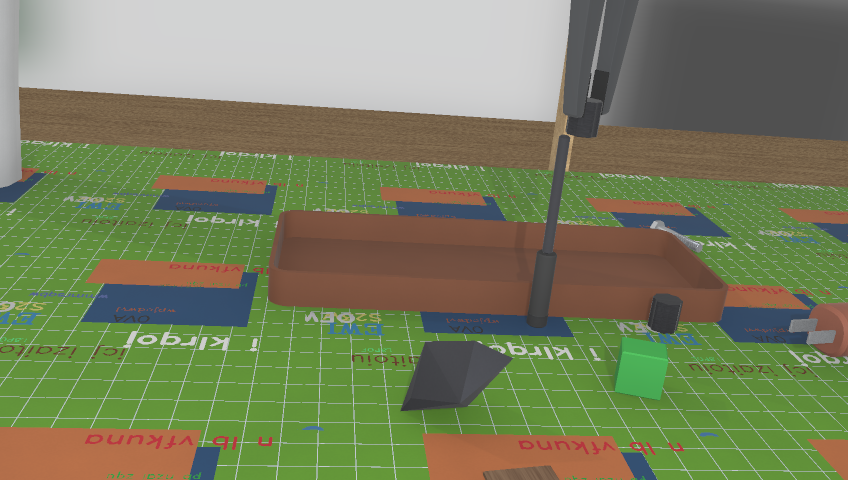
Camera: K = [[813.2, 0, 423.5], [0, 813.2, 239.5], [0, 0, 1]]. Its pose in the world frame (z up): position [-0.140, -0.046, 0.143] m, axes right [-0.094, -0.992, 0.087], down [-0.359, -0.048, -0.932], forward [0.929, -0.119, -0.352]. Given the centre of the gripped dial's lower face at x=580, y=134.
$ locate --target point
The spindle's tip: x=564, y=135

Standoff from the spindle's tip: 0.9 mm
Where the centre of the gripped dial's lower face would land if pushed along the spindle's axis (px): x=580, y=136
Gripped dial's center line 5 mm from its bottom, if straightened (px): x=582, y=124

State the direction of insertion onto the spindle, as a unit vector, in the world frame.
[0.00, 0.00, -1.00]

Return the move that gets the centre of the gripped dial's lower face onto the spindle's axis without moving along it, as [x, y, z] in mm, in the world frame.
[-0.5, 7.7, 0.0]

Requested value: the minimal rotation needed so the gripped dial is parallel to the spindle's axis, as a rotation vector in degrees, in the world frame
[-1, -1, 0]

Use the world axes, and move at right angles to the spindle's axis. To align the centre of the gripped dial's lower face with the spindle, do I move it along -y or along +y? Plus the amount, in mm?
7.7 mm +y

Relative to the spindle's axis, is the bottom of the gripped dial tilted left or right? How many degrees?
1° left

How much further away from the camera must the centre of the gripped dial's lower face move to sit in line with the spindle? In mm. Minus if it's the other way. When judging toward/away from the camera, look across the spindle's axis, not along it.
-2.8
